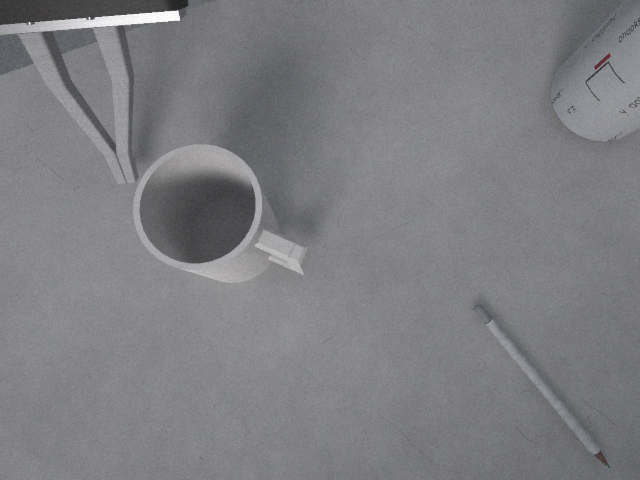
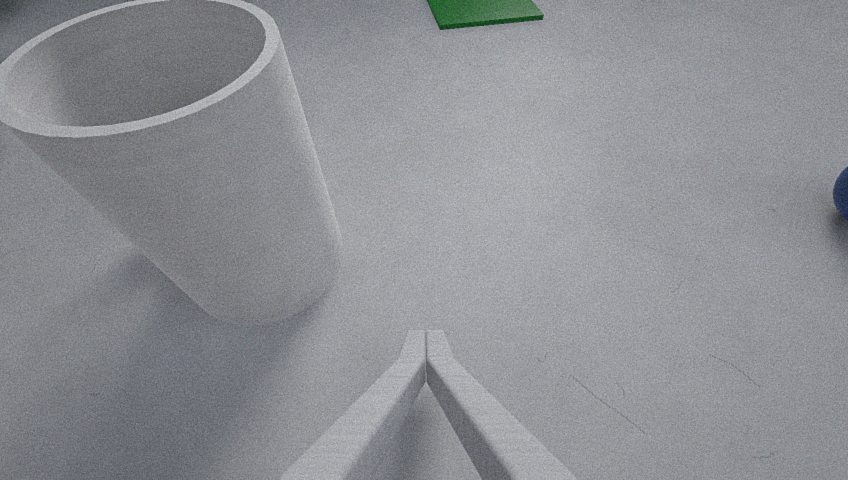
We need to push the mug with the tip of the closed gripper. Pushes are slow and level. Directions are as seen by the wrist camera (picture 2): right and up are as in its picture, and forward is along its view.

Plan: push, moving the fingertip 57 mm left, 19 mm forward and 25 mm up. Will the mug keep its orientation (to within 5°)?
Yes

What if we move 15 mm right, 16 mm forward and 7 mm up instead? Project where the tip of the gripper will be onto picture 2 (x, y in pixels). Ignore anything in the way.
(461, 314)

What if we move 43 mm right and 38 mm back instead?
(586, 379)

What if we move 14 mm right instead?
(464, 341)

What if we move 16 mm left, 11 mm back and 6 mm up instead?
(379, 332)

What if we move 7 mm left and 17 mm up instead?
(405, 295)

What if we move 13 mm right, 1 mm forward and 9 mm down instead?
(459, 366)
